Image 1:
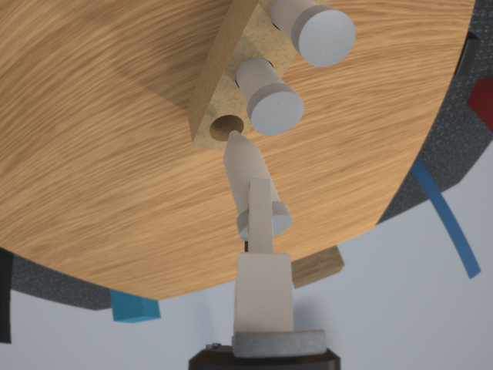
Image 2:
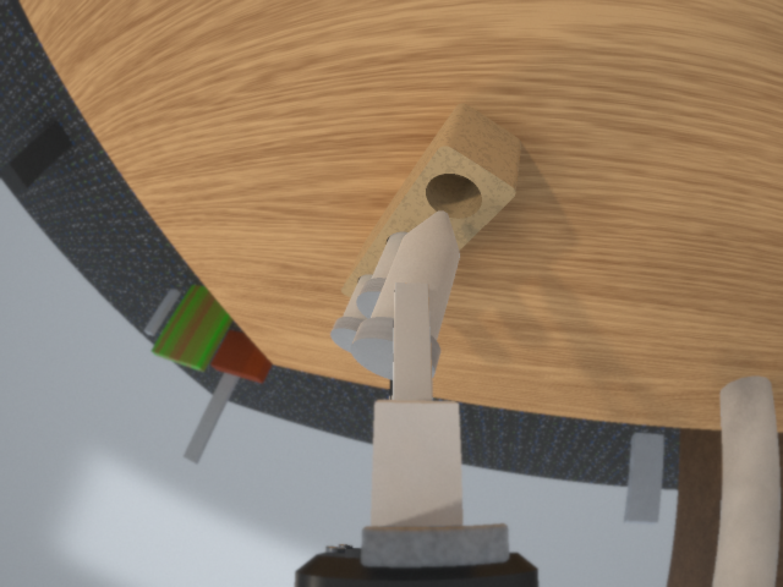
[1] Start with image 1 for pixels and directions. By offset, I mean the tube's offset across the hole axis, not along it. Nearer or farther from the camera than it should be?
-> nearer
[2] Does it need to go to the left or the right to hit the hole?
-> left
